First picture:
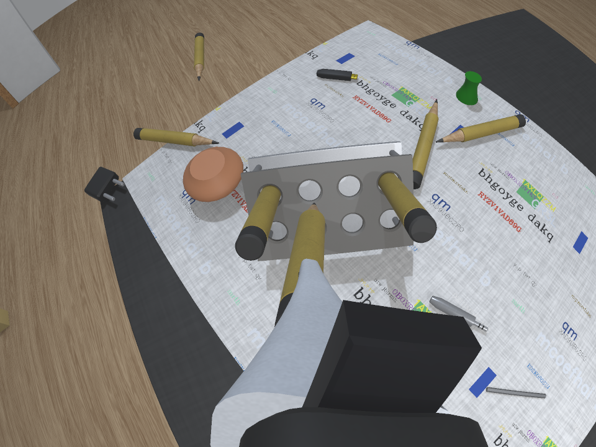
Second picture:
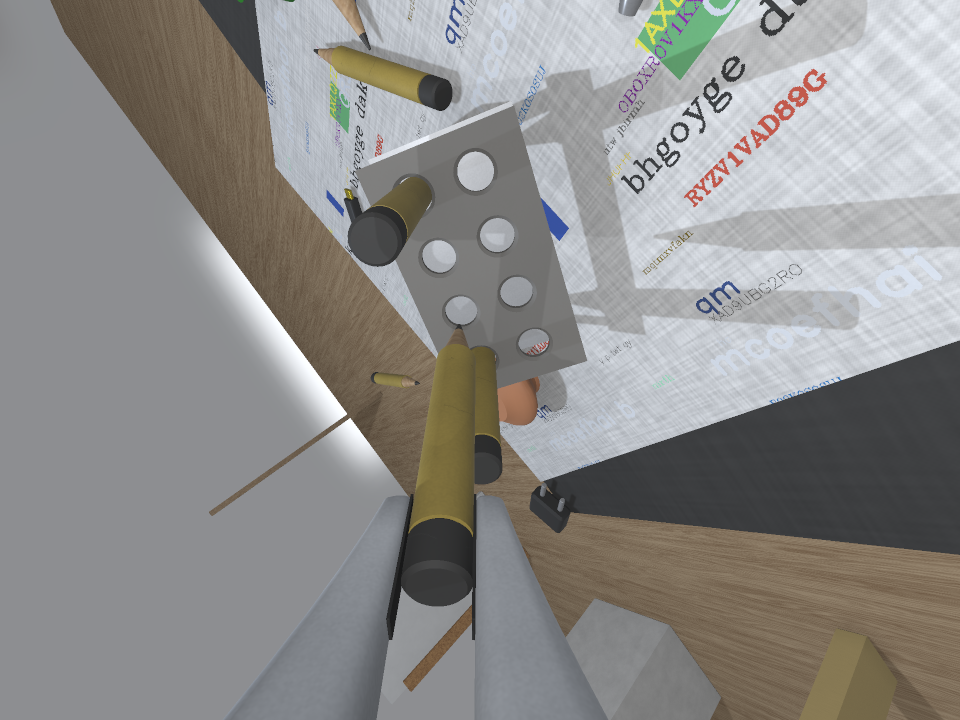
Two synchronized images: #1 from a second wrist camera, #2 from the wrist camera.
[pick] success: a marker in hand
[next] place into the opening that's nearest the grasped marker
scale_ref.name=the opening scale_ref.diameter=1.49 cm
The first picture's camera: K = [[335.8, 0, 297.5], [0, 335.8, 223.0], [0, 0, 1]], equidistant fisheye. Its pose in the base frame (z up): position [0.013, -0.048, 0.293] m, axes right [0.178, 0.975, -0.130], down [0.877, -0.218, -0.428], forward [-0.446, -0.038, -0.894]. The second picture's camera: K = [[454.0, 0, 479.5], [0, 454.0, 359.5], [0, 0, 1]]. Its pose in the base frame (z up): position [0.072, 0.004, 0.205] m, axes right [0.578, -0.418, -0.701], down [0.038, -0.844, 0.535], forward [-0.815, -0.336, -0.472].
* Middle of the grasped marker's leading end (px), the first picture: (314, 203)
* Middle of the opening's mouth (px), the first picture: (309, 191)
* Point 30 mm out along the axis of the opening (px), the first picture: (308, 206)
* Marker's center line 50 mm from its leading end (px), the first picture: (309, 238)
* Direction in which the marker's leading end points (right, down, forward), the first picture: [0.09, -0.38, 0.92]
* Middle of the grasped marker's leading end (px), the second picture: (459, 325)
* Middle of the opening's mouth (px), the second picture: (461, 312)
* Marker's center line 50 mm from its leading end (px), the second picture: (453, 393)
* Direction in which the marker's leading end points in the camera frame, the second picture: [0.00, -0.50, 0.87]
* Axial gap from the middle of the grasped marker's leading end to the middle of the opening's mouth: 22 mm
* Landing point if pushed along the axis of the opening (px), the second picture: (461, 306)
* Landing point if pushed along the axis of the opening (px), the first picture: (314, 192)
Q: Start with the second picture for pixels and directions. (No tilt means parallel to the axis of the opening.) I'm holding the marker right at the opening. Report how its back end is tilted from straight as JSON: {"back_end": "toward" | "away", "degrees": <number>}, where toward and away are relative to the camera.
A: {"back_end": "away", "degrees": 2.3}
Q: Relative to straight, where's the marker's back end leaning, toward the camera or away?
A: It's leaning away from the camera.
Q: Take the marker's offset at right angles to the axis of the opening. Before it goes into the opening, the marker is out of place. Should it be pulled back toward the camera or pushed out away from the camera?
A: Pushed out
